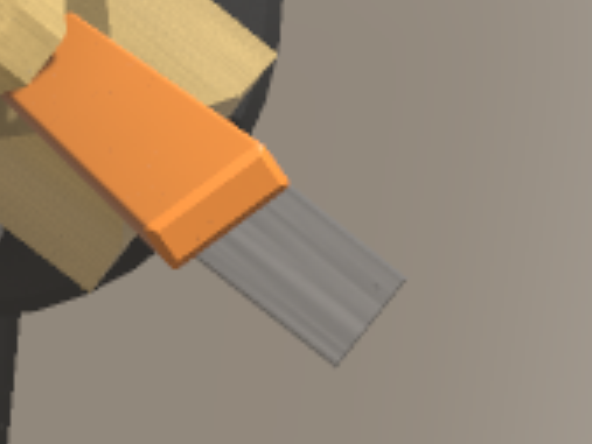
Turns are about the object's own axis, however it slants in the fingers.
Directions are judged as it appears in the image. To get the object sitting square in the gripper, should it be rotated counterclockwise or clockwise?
Counterclockwise

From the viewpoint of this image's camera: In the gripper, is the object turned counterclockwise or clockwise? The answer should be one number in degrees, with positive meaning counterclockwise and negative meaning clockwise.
-16

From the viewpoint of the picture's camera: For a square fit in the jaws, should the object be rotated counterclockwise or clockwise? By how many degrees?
16 degrees counterclockwise
